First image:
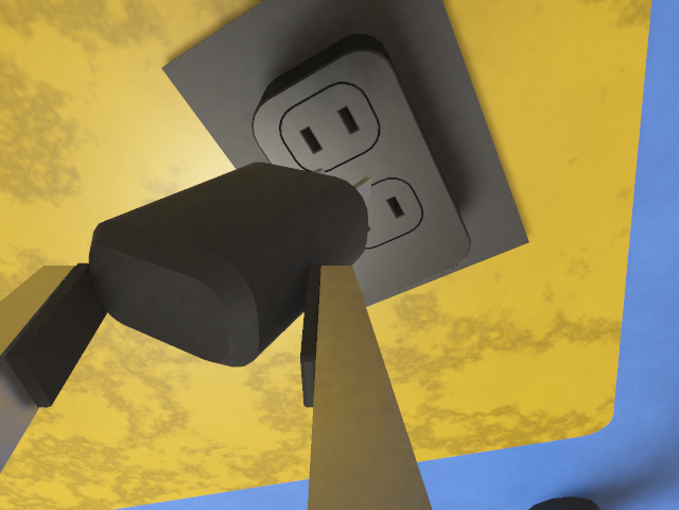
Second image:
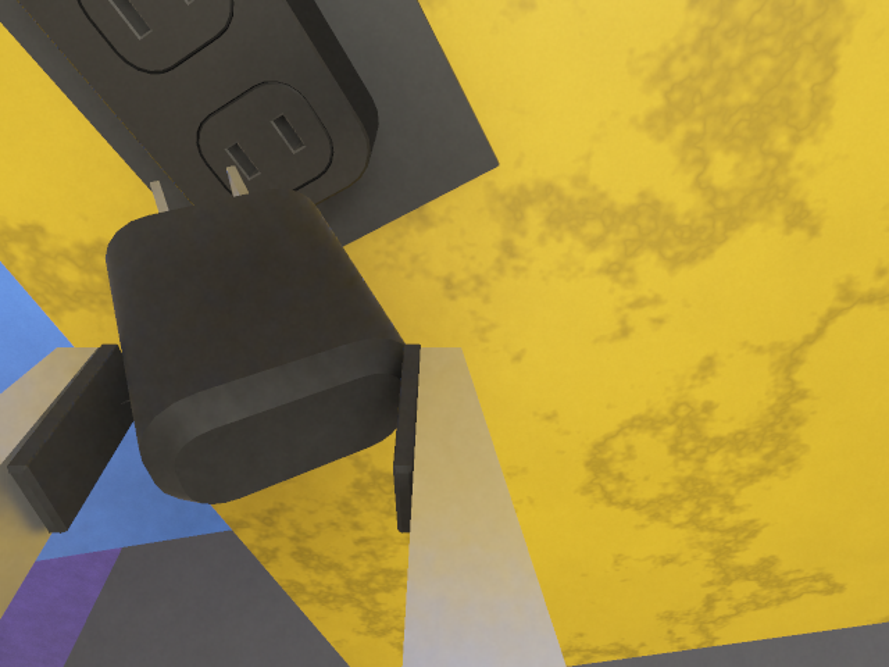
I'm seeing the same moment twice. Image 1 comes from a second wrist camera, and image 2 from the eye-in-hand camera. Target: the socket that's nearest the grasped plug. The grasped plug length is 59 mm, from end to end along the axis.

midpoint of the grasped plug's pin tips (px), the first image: x=345, y=184
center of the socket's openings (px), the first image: x=329, y=130
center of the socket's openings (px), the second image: x=265, y=147
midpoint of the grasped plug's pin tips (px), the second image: x=197, y=188
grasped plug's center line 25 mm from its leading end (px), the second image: x=230, y=268
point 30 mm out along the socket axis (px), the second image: x=224, y=204
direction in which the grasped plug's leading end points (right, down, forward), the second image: [-0.46, -0.63, 0.62]
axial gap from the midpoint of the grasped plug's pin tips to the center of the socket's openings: 3.0 cm
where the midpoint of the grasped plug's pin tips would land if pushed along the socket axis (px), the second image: x=243, y=135
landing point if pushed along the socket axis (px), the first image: x=344, y=139

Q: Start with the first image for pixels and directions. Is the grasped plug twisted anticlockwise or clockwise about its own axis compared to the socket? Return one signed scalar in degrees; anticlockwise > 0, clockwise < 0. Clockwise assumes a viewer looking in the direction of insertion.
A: -29

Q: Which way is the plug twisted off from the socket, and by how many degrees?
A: Clockwise, 29°

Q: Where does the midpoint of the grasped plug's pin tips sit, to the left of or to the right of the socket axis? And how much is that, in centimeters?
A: 0.4 cm right

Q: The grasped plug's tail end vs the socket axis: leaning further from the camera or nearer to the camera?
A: nearer

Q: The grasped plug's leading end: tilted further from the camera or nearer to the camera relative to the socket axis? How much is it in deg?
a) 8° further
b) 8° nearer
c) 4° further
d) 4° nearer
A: a

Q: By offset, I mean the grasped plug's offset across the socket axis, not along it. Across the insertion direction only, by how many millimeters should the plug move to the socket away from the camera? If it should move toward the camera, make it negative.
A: -3 mm

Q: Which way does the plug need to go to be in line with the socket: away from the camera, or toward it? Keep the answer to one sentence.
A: It needs to go toward the camera.
